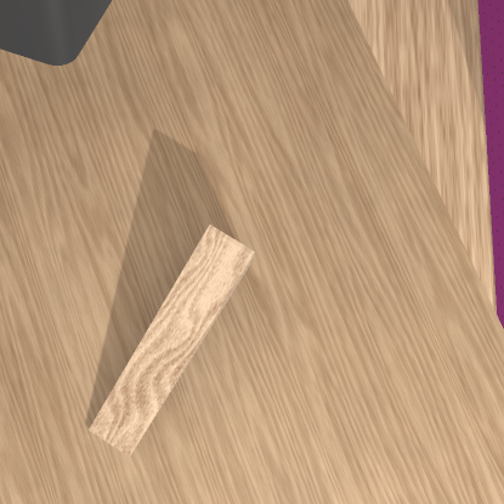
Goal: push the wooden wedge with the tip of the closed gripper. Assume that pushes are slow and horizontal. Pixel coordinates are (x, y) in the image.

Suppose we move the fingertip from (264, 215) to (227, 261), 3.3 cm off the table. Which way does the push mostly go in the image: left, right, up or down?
down

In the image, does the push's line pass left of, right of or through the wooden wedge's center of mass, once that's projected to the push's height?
Through it

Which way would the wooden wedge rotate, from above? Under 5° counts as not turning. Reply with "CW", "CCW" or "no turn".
no turn
